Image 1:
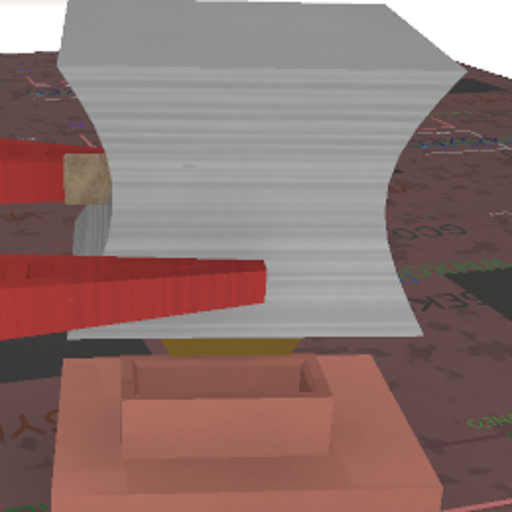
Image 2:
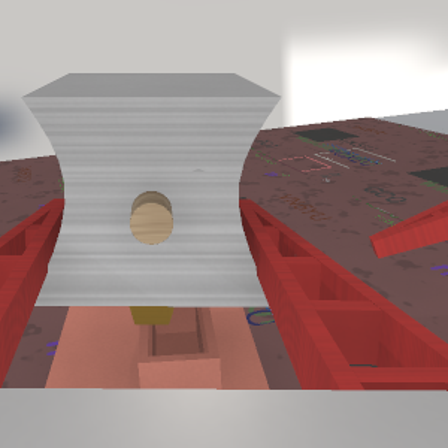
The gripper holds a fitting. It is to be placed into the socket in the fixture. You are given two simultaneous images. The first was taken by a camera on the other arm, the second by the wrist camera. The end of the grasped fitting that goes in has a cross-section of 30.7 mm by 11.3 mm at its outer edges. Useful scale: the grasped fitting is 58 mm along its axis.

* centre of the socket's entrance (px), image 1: [223, 375]
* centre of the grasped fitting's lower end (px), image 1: [227, 345]
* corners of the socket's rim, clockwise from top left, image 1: [137, 362], [301, 360], [312, 389], [139, 391]
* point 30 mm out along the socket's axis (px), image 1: [229, 220]
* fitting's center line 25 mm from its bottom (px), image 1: [234, 221]
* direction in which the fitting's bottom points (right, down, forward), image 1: [-0.03, 0.86, 0.50]
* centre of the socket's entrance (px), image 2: [175, 315]
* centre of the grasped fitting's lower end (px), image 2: [152, 301]
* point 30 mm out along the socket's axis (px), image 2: [167, 205]
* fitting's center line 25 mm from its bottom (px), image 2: [151, 210]
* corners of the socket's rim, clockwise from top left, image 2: [152, 287], [193, 284], [204, 350], [152, 353]
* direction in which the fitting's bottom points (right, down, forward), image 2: [0.00, 0.99, 0.16]
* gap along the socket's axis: 4 mm
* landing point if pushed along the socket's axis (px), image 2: [153, 313]
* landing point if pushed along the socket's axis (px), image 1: [227, 361]

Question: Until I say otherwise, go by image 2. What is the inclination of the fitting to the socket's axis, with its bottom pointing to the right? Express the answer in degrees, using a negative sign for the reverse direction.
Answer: -4

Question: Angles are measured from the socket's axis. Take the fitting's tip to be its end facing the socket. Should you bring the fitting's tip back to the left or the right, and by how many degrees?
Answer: The right, 4°

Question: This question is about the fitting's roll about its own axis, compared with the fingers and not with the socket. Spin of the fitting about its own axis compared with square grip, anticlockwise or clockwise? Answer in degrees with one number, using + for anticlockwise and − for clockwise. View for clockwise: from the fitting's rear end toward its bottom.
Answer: 0

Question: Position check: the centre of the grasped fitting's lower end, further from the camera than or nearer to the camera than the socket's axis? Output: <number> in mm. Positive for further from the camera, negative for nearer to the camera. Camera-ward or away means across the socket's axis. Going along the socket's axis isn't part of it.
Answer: +1

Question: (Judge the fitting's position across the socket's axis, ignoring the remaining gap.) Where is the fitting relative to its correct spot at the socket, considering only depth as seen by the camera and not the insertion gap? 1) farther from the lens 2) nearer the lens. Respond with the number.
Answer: 1

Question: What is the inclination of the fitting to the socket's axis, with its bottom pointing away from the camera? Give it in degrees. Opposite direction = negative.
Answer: 0

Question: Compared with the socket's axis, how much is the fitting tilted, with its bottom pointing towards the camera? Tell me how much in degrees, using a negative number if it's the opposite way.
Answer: 0

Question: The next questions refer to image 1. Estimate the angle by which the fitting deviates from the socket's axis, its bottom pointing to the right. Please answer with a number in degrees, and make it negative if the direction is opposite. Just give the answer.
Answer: -1

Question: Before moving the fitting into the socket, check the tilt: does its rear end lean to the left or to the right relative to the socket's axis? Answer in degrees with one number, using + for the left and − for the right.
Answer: -1
